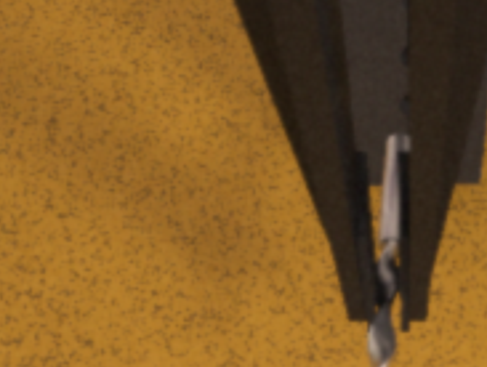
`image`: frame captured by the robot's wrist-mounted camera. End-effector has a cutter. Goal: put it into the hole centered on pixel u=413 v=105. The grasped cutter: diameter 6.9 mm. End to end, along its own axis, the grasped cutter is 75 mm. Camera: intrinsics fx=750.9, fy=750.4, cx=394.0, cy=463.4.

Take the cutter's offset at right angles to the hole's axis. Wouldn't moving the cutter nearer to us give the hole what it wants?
No

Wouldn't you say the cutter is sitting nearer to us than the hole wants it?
Yes

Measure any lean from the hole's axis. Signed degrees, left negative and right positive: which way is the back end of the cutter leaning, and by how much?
-4°

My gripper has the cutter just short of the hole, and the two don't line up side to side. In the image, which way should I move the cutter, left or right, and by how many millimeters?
Right, 3.7 mm
